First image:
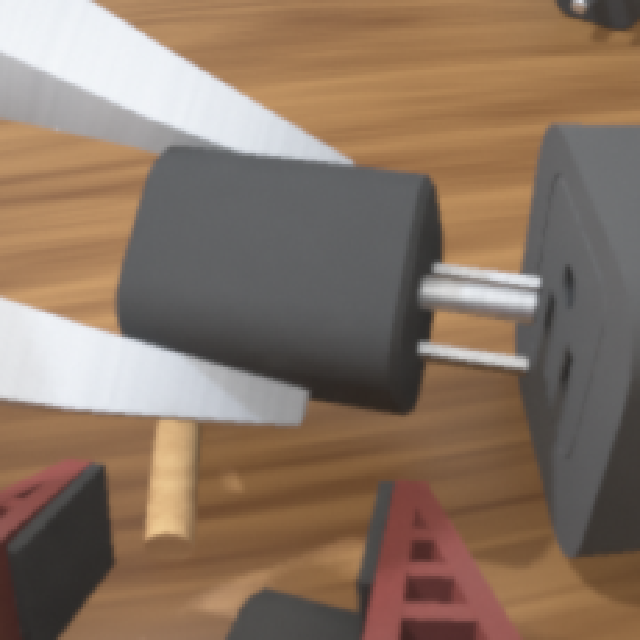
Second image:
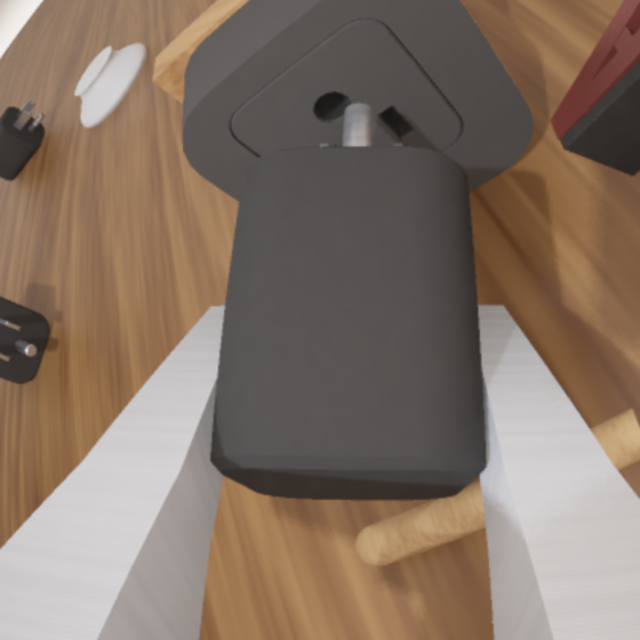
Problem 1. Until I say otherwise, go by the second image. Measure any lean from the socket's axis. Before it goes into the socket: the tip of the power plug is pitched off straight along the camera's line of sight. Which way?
Toward the lens

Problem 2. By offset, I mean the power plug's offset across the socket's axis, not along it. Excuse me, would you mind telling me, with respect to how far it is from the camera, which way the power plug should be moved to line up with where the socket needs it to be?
Farther from the camera

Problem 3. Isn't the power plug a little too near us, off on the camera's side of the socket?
Yes

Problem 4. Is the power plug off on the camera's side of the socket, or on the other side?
the camera's side

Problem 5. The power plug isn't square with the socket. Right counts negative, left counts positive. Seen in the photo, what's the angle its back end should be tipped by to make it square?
-15°

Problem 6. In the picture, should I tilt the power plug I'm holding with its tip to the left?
Yes

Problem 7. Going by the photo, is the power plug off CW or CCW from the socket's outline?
It's off 33° CW.

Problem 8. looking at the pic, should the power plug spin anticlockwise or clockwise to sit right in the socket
anticlockwise

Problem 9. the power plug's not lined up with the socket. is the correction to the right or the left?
to the left

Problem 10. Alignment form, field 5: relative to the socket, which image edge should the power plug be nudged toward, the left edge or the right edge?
Left edge

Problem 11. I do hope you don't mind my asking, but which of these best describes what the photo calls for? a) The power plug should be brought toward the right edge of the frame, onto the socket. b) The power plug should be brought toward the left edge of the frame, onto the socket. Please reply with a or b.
b
